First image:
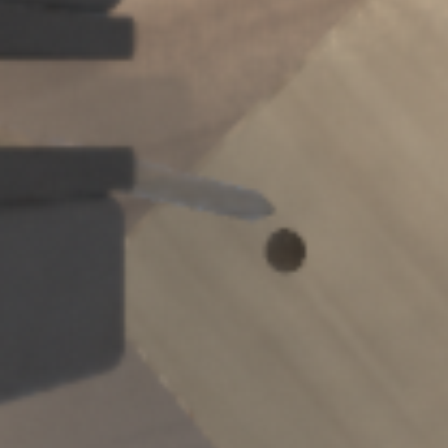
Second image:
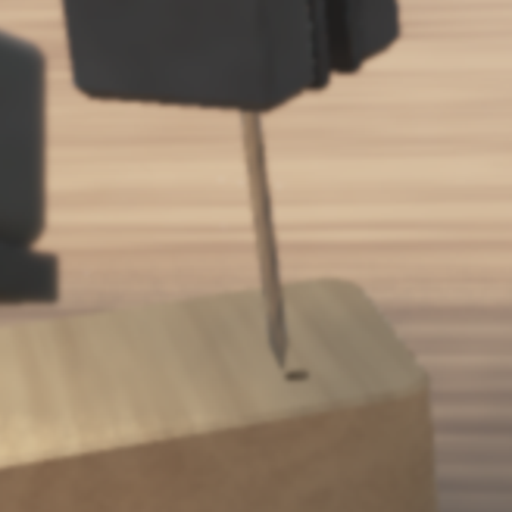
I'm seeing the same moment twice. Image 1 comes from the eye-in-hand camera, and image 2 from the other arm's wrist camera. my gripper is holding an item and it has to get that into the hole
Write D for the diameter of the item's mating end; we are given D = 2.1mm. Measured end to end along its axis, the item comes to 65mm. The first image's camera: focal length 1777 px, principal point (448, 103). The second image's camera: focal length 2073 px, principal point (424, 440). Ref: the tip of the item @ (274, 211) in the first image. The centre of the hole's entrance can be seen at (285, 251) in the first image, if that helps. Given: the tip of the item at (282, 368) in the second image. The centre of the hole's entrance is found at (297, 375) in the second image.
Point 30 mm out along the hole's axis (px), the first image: (59, 297)
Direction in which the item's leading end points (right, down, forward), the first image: [0.38, 0.17, 0.91]
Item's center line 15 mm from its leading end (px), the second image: (266, 245)
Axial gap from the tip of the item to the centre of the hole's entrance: 1.9 mm
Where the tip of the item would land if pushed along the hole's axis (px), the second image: (283, 385)
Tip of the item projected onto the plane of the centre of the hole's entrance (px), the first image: (285, 209)
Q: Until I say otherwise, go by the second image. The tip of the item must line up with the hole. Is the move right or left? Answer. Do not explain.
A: Right
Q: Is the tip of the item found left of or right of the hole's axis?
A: Left
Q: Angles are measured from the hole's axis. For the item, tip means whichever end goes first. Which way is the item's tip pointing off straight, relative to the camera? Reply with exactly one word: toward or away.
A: away
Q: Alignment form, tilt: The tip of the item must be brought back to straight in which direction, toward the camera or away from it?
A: The tip must be brought back 11° toward the camera.
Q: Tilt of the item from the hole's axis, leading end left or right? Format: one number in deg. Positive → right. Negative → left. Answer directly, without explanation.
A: 1
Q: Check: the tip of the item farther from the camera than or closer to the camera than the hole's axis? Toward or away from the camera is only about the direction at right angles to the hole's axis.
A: Closer
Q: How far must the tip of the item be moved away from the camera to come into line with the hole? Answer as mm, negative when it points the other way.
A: 2.4
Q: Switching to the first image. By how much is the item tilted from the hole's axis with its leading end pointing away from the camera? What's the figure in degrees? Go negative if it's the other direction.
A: -3
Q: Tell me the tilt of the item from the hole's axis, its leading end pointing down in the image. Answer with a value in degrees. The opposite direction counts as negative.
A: 10
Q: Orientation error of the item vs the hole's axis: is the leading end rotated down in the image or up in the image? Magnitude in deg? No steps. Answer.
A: 10° down
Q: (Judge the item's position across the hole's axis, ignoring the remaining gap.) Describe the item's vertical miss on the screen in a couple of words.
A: Too far up
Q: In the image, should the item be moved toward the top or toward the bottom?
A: Bottom
